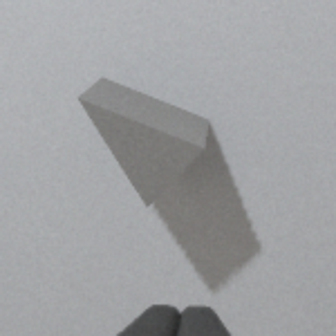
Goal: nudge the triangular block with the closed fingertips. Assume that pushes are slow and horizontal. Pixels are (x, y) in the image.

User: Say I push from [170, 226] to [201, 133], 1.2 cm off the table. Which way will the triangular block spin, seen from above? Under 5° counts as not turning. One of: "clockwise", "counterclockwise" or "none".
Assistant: counterclockwise
